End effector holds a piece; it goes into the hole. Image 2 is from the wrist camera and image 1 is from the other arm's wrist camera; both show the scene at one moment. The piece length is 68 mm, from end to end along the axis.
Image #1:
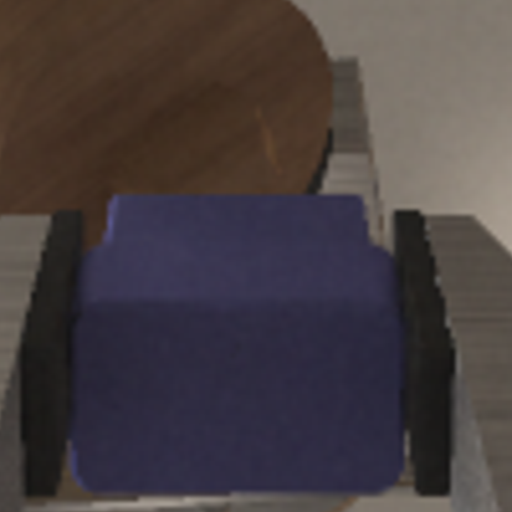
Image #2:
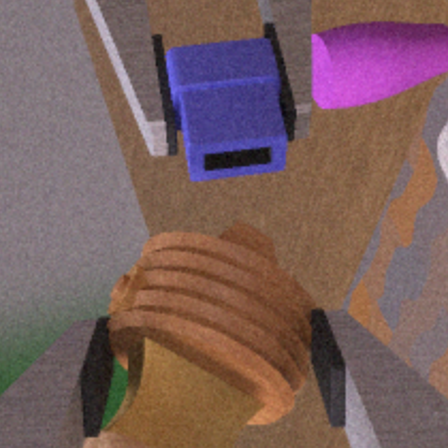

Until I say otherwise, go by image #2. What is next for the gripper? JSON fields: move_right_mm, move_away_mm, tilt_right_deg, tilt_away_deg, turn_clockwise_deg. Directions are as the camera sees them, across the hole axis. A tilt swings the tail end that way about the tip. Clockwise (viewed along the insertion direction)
{"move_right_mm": 0.0, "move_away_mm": 0.0, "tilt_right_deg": 27, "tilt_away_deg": 5, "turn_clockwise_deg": -29}

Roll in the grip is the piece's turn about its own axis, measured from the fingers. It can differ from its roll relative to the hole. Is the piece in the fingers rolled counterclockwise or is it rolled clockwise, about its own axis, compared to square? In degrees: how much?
Clockwise, 29°
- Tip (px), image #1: (238, 186)
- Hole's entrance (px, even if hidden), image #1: (238, 261)
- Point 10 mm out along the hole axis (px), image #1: (238, 220)
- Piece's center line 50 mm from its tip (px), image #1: (24, 59)
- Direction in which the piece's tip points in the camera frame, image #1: [0.49, 0.24, -0.84]
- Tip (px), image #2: (253, 232)
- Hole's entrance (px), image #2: (238, 158)
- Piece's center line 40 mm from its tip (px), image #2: (182, 411)
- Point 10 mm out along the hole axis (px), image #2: (246, 197)
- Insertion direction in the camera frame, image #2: [-0.16, -0.82, 0.54]
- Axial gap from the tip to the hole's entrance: 18.8 mm
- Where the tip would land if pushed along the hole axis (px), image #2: (238, 158)
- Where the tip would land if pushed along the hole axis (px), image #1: (238, 261)
